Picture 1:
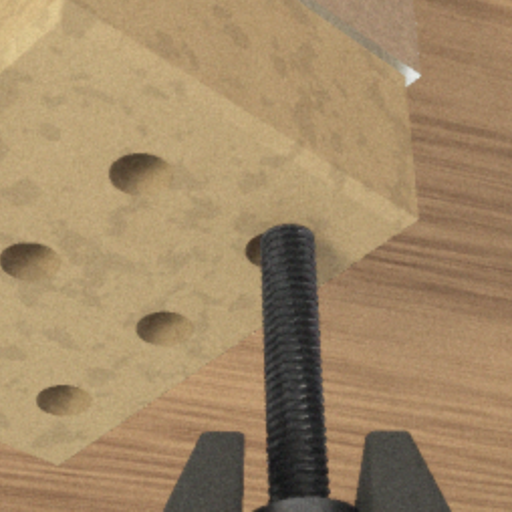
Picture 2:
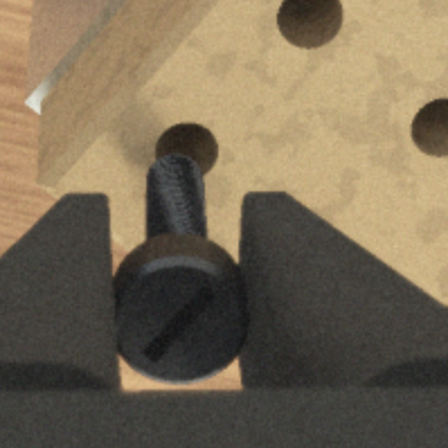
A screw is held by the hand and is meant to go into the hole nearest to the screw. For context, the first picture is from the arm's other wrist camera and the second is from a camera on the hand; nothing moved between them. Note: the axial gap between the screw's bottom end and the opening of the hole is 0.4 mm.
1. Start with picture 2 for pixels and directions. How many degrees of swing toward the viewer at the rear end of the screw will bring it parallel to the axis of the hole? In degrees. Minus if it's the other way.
-7
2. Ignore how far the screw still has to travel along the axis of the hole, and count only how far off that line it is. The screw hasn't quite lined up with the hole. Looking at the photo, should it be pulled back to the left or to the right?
It should be pulled back to the right.
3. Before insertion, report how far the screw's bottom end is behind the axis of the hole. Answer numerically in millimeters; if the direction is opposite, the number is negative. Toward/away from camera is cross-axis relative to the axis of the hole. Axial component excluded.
2.3
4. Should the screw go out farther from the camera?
No
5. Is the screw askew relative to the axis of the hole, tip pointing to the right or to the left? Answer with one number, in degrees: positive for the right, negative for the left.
2
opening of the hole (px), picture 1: (275, 250)
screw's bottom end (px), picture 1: (287, 237)
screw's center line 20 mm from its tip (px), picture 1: (297, 452)
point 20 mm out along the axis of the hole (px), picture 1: (272, 449)
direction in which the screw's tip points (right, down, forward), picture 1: [-0.12, -0.72, 0.68]
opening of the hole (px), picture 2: (186, 151)
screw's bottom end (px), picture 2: (175, 180)
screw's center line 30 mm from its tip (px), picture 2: (179, 320)
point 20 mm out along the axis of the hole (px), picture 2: (203, 263)
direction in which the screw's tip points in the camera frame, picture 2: [0.01, -0.38, 0.92]
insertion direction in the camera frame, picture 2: [-0.03, -0.49, 0.87]
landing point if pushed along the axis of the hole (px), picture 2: (174, 177)
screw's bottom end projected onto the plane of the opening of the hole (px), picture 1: (287, 233)
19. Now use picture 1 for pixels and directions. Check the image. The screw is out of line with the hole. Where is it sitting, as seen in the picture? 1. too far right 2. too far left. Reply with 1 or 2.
1
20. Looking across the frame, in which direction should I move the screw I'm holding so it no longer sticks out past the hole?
To the left.
